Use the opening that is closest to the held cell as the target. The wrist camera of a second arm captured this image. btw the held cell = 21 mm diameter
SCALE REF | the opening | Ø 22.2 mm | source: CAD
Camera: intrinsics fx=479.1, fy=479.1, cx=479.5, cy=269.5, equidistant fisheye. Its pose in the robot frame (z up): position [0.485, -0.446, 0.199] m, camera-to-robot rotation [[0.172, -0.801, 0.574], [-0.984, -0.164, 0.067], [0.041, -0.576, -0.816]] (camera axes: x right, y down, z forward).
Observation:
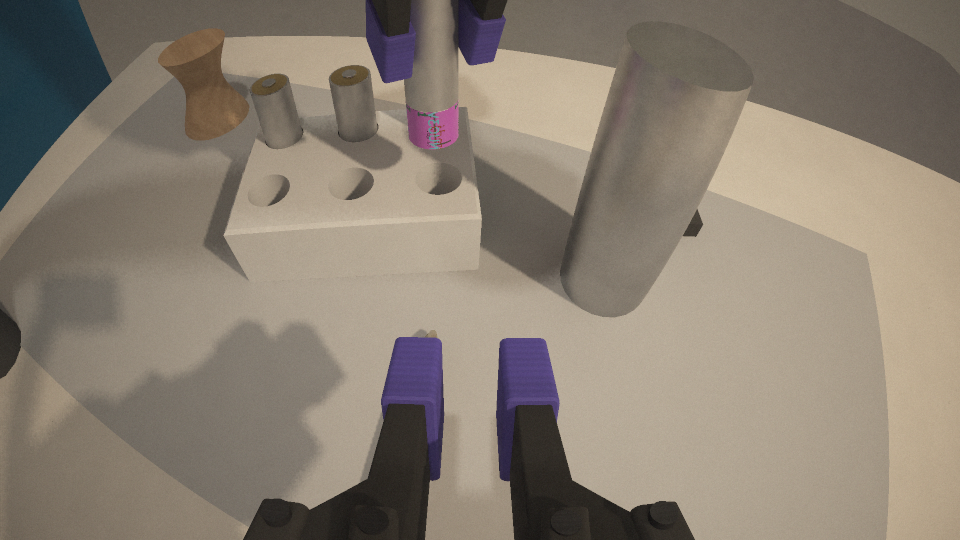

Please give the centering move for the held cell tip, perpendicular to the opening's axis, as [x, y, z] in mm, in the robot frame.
[5.9, -0.1, 0.0]
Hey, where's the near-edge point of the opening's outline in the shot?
[439, 194]
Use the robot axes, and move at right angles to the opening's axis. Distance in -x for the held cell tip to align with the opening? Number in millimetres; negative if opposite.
-5.9
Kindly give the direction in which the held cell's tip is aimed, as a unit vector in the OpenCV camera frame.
[-0.02, 0.61, 0.79]
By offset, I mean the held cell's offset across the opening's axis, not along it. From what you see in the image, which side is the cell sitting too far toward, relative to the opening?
The left
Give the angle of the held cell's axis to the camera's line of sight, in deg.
54 degrees
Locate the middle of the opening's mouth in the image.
[438, 178]
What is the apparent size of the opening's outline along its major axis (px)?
47 px
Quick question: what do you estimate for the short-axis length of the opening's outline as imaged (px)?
32 px
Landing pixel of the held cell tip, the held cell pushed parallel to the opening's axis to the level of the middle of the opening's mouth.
[435, 186]
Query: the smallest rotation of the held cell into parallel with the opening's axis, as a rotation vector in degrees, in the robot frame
[1, -2, 0]
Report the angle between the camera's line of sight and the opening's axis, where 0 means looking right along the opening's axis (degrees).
46 degrees
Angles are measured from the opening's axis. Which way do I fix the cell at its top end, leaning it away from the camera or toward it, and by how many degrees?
Toward the camera, 3°
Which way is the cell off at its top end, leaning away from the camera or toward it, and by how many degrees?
Away from the camera, 3°
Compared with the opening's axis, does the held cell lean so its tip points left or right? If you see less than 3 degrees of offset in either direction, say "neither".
neither
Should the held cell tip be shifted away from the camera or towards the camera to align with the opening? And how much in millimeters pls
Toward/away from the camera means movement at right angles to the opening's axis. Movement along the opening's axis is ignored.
away, 5.7 mm
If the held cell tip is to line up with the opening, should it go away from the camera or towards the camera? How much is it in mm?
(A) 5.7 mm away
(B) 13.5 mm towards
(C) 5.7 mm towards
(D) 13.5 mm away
A
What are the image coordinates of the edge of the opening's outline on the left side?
[415, 179]
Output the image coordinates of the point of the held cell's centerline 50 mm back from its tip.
[429, 25]
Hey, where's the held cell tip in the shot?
[433, 135]
